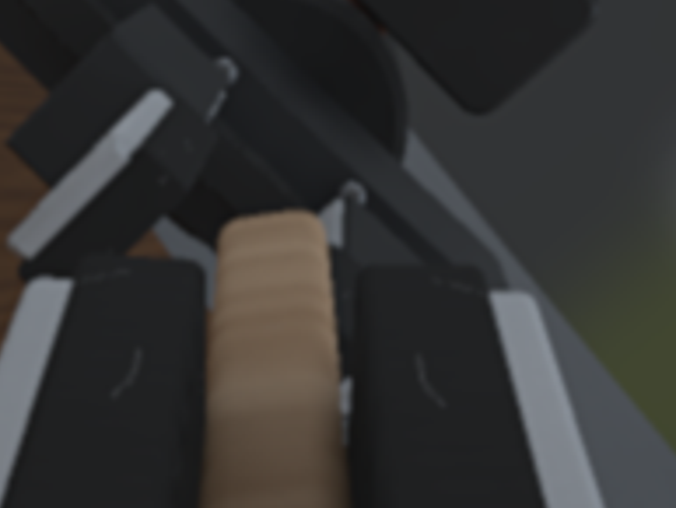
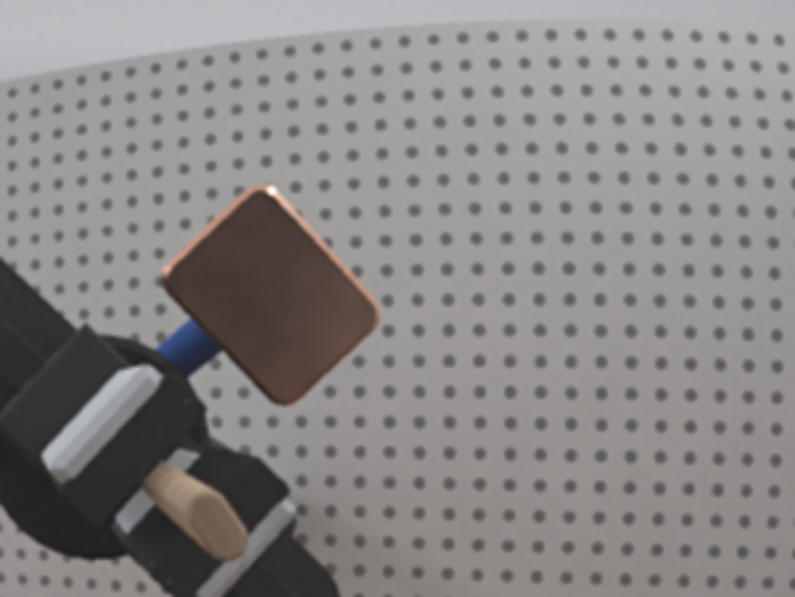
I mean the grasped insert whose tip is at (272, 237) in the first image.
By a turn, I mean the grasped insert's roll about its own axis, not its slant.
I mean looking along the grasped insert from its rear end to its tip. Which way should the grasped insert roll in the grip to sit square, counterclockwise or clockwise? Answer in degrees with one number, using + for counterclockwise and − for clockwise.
-11

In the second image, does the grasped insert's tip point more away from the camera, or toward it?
Toward

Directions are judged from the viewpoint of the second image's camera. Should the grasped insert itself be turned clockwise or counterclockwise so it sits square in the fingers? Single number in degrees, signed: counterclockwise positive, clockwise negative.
11
